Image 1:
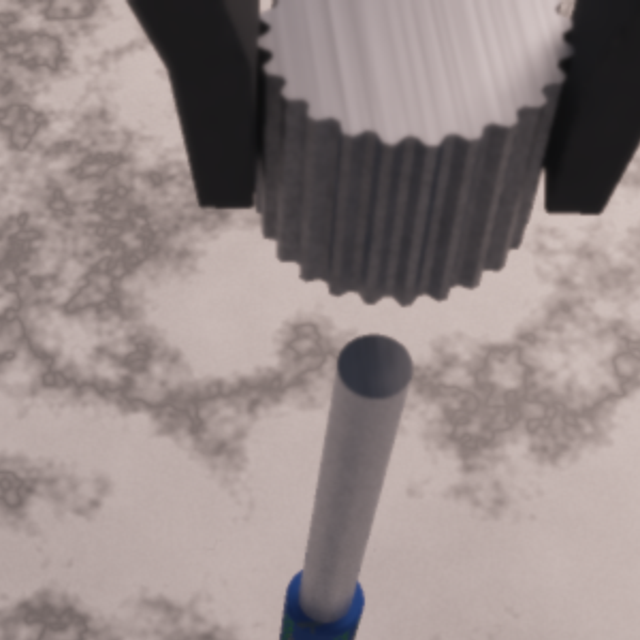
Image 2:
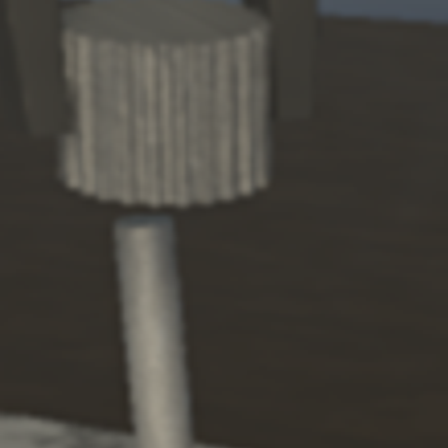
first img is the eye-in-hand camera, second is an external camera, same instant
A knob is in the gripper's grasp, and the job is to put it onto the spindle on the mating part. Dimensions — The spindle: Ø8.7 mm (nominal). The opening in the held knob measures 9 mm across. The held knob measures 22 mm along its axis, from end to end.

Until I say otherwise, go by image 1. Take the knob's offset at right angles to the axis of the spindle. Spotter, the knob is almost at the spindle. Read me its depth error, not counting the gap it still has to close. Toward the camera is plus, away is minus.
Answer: -15.3 mm
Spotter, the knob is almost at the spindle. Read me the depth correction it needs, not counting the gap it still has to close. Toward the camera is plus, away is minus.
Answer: +15.3 mm
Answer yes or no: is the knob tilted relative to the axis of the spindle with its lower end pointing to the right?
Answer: yes
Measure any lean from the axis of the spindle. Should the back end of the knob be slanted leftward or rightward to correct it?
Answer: It should be slanted rightward.
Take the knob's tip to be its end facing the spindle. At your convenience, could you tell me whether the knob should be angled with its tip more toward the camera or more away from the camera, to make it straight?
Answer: Away
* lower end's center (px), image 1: [391, 201]
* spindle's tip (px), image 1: [375, 366]
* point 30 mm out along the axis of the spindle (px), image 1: [413, 185]
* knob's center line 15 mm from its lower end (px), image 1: [406, 89]
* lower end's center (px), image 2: [165, 175]
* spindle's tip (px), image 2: [143, 221]
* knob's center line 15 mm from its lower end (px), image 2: [162, 68]
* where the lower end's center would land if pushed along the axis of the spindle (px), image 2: [171, 240]
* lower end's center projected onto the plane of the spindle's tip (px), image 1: [381, 254]
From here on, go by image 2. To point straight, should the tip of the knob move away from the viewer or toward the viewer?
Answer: toward
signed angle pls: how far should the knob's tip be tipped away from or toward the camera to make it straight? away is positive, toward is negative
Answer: -5°
